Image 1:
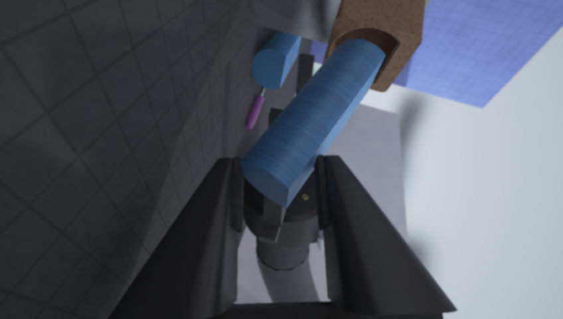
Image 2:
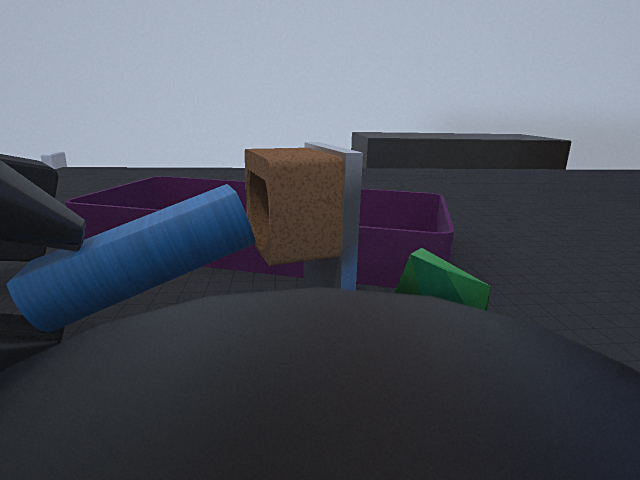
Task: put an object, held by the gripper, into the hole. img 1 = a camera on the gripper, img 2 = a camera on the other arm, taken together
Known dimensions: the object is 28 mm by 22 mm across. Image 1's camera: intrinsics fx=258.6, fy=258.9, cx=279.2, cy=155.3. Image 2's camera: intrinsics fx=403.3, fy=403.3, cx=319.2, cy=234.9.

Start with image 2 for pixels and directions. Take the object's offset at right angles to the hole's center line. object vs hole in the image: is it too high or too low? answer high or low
low
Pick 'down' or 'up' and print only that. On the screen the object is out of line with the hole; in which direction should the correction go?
up
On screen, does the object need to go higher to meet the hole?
Yes
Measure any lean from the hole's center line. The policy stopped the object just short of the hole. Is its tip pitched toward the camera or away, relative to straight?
Its tip is pitched toward the camera.
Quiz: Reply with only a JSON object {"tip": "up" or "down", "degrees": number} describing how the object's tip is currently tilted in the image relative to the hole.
{"tip": "up", "degrees": 18.0}
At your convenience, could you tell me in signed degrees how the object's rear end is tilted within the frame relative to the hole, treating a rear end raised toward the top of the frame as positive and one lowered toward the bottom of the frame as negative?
-18.0°
